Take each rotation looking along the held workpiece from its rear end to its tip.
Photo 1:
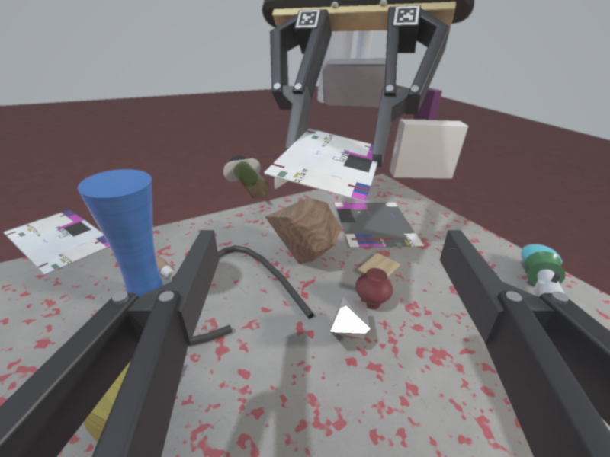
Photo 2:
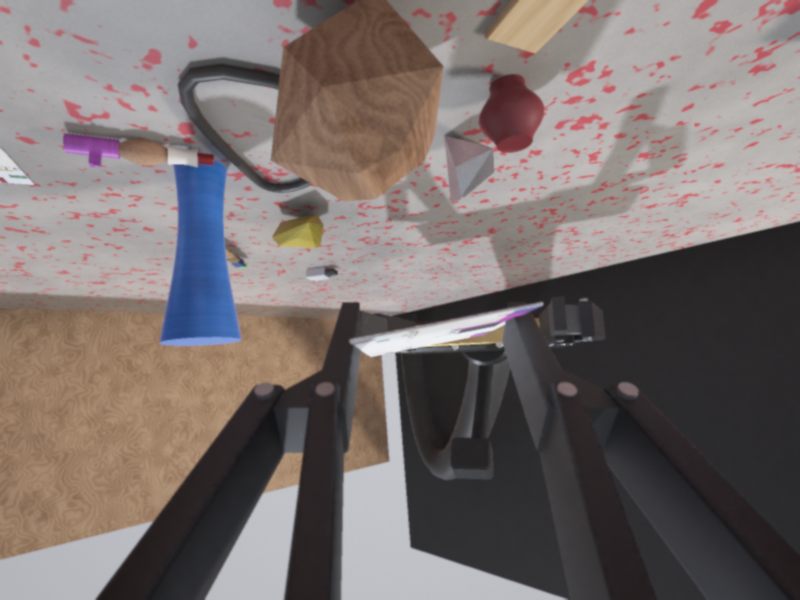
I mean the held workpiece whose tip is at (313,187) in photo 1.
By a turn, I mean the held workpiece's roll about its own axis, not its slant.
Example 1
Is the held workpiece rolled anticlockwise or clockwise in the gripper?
Anticlockwise

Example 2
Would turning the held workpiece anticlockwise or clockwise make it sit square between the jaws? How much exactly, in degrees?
Clockwise, 11°
